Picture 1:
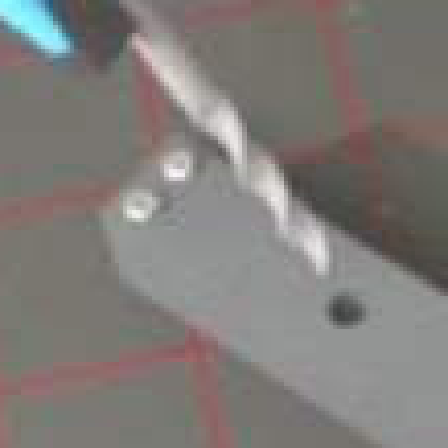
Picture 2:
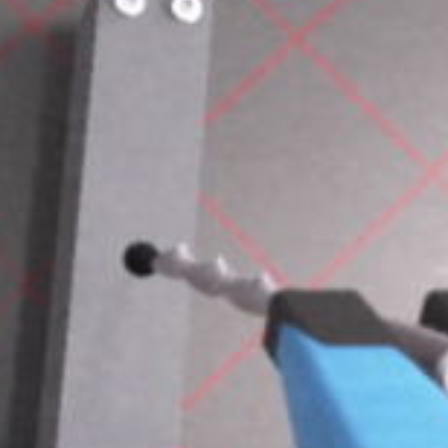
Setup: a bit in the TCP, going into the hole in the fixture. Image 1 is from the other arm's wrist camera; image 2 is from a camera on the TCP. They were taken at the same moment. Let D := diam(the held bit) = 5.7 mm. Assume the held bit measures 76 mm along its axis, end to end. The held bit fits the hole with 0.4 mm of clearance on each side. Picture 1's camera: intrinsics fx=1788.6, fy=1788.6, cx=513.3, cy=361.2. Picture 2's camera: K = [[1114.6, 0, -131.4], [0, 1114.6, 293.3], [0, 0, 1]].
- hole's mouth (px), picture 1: (347, 309)
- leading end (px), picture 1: (324, 260)
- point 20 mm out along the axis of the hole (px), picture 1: (337, 243)
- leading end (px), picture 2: (167, 258)
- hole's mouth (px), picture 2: (141, 259)
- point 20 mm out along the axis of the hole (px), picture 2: (173, 234)
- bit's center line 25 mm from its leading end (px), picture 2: (234, 284)
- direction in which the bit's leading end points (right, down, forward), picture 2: [-0.10, -0.18, 0.98]
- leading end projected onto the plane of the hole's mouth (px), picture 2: (145, 273)
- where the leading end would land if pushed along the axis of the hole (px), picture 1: (332, 305)

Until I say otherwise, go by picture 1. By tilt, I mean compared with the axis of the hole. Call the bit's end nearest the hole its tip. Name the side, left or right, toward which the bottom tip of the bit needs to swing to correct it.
left

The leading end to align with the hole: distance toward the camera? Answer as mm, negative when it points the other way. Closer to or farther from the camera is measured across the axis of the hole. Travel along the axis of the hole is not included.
1.1

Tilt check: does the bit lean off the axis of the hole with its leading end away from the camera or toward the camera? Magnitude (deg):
toward, 8°
